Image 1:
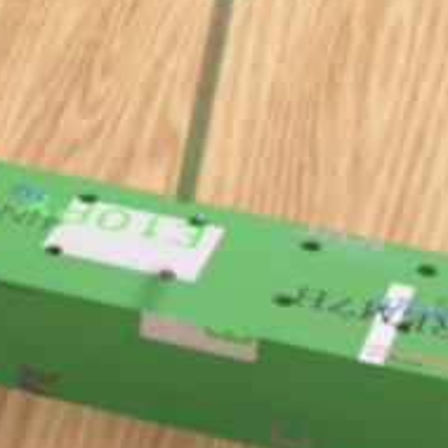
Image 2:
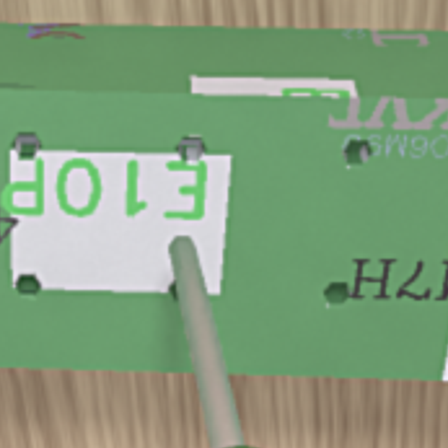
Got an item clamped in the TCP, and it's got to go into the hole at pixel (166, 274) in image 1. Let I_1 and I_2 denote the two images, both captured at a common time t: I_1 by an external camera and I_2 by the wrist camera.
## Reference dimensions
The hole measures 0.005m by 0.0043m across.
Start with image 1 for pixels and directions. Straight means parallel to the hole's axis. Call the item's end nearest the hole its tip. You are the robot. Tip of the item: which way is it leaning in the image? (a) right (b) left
b

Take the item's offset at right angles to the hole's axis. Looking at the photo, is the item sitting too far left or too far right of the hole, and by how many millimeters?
Too far right, 2 mm

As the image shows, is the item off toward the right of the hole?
Yes

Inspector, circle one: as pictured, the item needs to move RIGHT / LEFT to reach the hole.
Left

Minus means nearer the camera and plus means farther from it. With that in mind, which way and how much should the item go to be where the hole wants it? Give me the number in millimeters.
-15 mm

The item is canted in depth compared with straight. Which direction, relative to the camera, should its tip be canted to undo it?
Toward the camera

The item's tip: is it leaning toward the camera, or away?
away

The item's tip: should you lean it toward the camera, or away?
toward
